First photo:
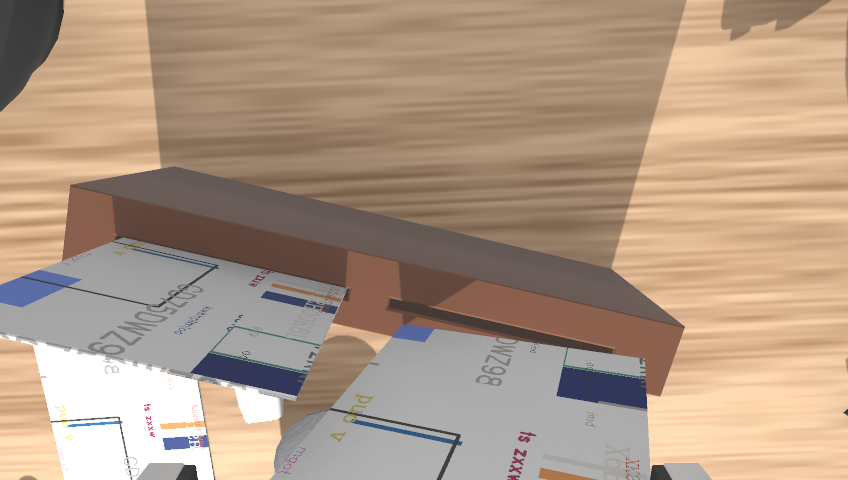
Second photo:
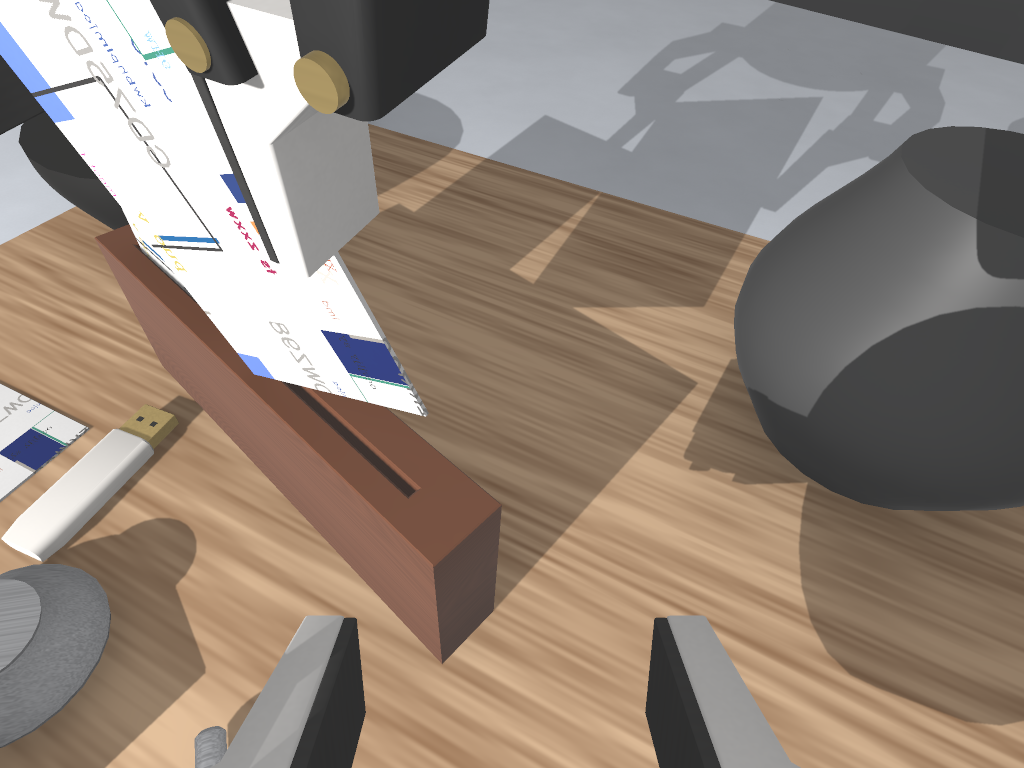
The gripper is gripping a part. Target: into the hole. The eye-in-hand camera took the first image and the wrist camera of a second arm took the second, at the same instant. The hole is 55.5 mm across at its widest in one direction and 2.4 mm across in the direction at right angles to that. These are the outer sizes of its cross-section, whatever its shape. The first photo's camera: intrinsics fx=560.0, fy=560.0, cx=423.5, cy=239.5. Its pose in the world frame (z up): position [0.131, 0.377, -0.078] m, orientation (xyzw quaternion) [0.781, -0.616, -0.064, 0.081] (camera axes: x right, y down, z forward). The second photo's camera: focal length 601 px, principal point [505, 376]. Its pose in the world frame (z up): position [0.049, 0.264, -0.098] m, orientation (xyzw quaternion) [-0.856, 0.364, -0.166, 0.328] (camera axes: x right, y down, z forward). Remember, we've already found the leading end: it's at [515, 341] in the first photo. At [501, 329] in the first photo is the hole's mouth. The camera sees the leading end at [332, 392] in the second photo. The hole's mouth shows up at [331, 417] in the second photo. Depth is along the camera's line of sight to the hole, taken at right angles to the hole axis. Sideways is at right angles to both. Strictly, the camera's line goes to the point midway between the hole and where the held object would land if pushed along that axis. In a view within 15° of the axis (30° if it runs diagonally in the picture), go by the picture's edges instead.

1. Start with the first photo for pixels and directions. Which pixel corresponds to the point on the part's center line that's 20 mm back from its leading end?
[496, 389]
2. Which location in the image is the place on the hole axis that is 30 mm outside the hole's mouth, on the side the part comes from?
[523, 387]
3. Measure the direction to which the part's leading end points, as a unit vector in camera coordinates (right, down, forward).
[0.33, -0.29, 0.90]
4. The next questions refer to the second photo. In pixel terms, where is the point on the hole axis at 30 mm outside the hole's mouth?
[304, 316]
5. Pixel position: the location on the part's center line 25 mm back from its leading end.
[267, 299]
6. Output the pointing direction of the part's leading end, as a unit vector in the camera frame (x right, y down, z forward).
[0.29, 0.71, 0.64]
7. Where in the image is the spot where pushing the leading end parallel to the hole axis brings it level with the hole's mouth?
[338, 419]
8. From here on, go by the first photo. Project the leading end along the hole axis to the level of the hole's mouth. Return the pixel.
[509, 327]
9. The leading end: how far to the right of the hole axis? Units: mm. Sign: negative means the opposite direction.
2
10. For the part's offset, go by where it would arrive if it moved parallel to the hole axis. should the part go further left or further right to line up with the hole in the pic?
further left
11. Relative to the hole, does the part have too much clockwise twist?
No.
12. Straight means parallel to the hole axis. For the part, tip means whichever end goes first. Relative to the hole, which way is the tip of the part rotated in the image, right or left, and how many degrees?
Right, 20 degrees
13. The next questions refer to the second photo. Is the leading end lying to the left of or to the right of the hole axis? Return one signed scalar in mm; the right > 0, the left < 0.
2
